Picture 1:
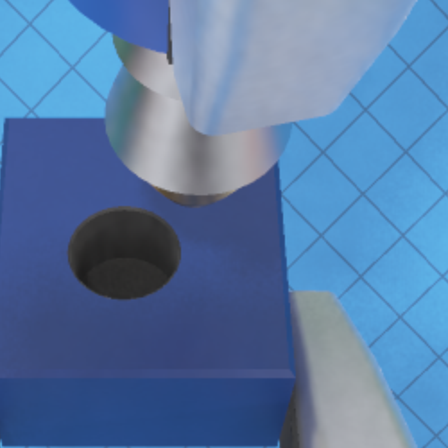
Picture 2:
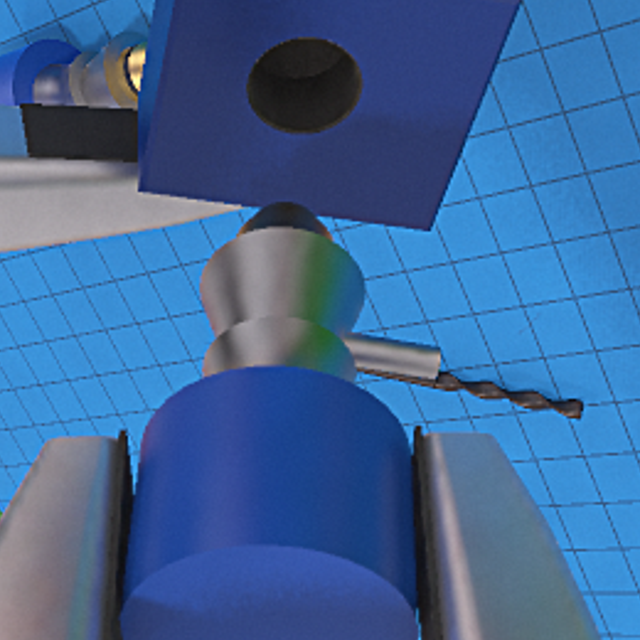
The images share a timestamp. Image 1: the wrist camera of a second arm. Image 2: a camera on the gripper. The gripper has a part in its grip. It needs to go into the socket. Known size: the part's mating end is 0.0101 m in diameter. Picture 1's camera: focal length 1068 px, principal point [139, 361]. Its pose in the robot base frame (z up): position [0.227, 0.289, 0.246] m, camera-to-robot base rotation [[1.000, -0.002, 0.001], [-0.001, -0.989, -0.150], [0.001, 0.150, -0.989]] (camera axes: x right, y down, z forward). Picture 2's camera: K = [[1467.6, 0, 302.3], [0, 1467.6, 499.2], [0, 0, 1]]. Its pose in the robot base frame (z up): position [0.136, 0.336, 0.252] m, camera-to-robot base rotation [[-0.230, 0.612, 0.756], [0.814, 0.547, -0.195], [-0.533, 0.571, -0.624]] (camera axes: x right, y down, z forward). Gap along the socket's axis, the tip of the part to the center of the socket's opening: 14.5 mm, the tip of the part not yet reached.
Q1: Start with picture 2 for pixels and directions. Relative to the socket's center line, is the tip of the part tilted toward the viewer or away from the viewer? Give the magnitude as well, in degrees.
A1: 2 degrees away
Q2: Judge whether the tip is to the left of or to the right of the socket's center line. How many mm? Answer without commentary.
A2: 3.5 mm left
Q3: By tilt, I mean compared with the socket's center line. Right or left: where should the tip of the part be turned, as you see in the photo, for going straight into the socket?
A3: left
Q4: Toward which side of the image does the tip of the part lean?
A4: Right
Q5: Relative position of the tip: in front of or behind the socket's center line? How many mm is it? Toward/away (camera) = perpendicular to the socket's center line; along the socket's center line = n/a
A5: 5.9 mm behind
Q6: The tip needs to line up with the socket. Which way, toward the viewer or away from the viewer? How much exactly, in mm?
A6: 5.9 mm toward
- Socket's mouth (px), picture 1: [124, 251]
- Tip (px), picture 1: [194, 176]
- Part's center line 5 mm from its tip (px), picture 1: [196, 145]
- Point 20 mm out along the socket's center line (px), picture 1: [121, 124]
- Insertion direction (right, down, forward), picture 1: [0.00, 0.48, 0.88]
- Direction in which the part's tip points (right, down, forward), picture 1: [0.01, 0.40, 0.92]
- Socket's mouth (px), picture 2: [304, 87]
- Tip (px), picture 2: [285, 228]
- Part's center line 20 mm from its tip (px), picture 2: [279, 370]
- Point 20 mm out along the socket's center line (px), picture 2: [320, 216]
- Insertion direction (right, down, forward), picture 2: [-0.07, -0.79, 0.61]
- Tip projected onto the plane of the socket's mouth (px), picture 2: [276, 137]
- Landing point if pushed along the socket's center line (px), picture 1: [187, 263]
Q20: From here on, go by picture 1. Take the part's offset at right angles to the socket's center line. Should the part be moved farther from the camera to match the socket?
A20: Yes
